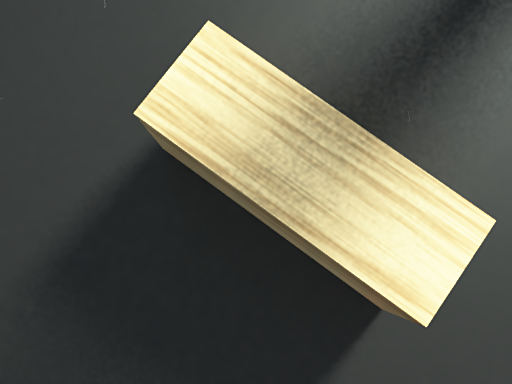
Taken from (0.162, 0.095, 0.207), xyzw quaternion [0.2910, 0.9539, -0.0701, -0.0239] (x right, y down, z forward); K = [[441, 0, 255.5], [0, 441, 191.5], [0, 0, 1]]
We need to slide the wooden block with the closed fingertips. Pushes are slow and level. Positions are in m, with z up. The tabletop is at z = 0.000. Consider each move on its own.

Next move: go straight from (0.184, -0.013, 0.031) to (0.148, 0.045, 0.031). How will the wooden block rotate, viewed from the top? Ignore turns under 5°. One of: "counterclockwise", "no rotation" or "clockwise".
no rotation

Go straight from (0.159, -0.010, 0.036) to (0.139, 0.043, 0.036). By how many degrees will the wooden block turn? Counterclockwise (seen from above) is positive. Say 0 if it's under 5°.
0
